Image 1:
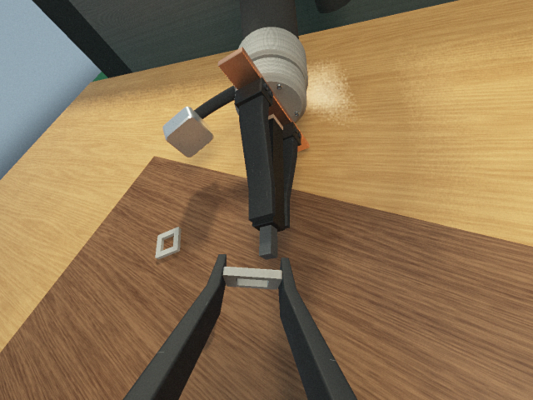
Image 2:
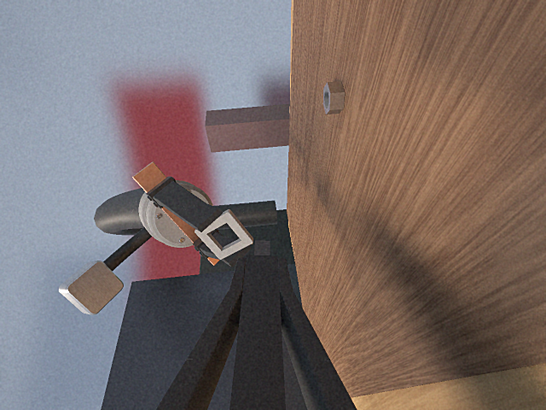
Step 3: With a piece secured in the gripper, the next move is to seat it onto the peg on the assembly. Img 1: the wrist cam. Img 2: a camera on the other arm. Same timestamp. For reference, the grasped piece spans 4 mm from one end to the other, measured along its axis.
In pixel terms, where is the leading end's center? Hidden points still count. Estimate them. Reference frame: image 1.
[252, 275]

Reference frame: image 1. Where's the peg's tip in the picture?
[268, 256]

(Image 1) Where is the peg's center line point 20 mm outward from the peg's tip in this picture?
[268, 287]

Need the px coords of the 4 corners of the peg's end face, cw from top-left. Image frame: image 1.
[258, 255], [270, 253], [277, 257], [266, 259]

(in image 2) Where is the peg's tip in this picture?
[262, 246]

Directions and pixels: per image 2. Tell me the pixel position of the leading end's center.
[224, 237]

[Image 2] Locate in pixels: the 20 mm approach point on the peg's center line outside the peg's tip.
[262, 230]

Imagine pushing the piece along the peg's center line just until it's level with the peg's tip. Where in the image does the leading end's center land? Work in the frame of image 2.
[219, 254]

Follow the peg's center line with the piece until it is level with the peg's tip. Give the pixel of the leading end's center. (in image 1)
[254, 241]

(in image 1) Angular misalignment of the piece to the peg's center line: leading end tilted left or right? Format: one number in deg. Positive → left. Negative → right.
-2

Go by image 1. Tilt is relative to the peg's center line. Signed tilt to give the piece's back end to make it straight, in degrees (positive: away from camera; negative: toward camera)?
-3°

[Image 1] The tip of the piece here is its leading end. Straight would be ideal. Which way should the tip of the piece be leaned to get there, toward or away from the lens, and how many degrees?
Away from the lens, 3°

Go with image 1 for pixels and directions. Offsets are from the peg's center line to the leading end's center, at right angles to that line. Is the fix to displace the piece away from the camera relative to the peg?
Yes

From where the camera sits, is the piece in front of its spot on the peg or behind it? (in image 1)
in front

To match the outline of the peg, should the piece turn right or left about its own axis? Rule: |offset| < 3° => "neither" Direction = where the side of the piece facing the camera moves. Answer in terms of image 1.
left
